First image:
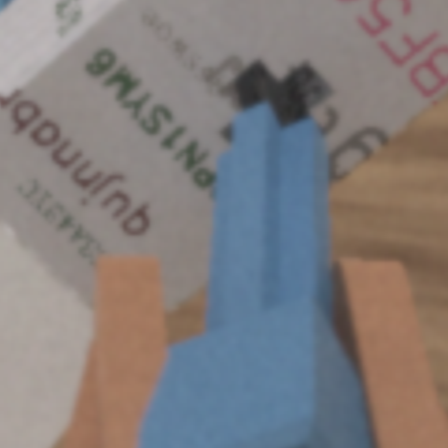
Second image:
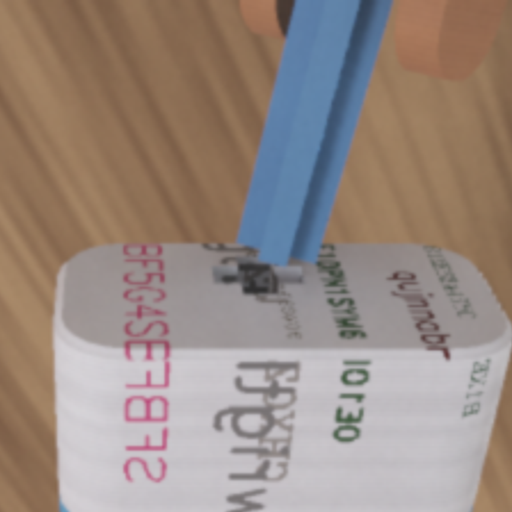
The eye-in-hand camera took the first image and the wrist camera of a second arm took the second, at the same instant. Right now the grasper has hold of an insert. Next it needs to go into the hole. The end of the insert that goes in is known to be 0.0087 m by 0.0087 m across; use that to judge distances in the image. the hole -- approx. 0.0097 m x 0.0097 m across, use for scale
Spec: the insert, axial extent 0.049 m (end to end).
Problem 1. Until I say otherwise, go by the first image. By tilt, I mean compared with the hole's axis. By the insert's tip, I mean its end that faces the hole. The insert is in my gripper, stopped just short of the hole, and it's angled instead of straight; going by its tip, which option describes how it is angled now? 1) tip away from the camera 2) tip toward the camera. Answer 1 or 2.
2

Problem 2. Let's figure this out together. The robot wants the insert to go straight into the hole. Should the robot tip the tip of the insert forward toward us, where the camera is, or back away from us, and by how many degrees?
Back away from us, 3 degrees.

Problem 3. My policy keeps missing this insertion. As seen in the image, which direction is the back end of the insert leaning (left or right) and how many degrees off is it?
Left, 9 degrees

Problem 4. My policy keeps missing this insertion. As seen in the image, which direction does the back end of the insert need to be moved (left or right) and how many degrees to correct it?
Right, 9 degrees

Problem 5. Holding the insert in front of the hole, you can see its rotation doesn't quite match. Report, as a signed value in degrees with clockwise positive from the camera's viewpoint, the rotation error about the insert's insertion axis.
+15 degrees

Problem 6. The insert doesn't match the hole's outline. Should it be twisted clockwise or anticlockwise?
anticlockwise

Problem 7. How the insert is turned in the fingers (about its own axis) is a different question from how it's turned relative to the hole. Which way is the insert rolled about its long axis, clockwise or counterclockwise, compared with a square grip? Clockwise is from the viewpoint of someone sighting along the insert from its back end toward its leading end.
Counterclockwise

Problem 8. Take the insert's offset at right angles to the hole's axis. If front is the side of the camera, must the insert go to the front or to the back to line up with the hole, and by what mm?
To the front, 2.1 mm.

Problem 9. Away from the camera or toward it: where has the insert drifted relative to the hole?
Away from it

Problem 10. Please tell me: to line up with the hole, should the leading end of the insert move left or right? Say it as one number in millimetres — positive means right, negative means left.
+1.3
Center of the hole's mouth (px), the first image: (276, 112)
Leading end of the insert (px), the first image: (272, 150)
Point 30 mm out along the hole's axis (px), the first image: (329, 270)
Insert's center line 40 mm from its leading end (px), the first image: (265, 438)
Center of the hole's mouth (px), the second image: (258, 274)
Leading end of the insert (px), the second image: (277, 248)
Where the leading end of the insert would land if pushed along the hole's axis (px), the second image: (275, 268)
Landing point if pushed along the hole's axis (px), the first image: (268, 139)

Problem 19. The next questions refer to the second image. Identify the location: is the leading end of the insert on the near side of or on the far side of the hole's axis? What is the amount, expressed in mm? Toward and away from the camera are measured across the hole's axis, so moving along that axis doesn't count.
Far side, 1.7 mm
